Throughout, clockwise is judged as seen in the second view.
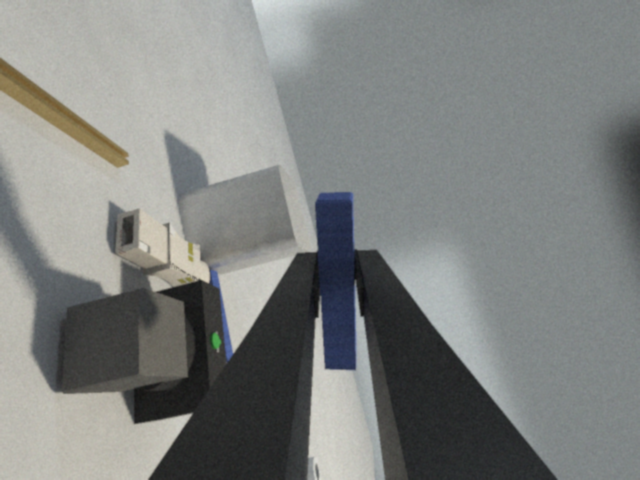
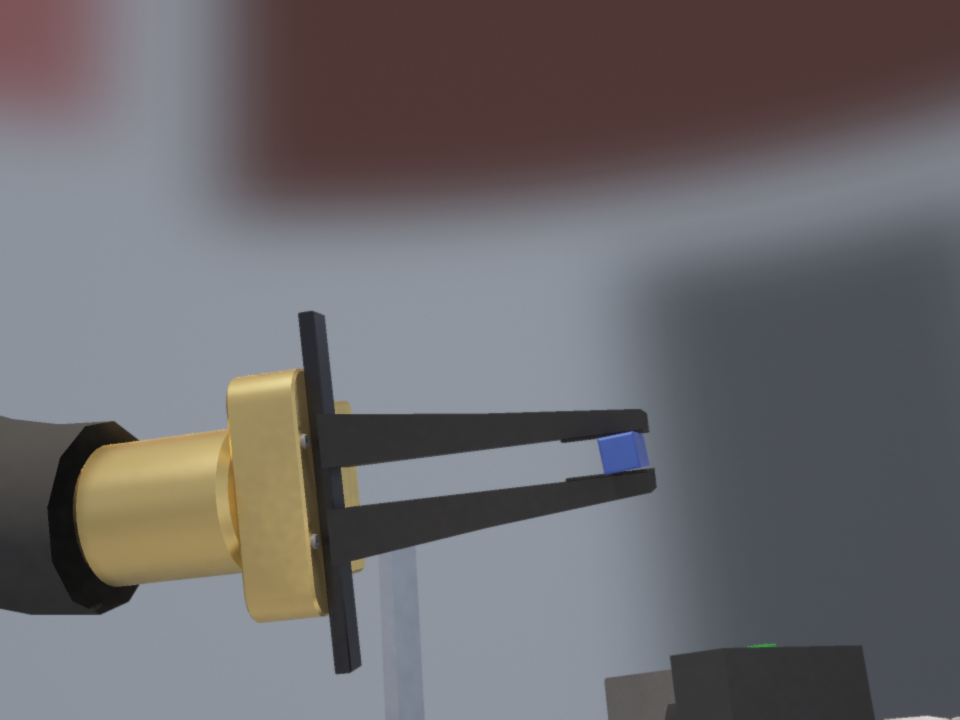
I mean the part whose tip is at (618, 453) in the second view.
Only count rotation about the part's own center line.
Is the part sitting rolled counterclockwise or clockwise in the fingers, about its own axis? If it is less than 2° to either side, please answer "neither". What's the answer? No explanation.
Counterclockwise
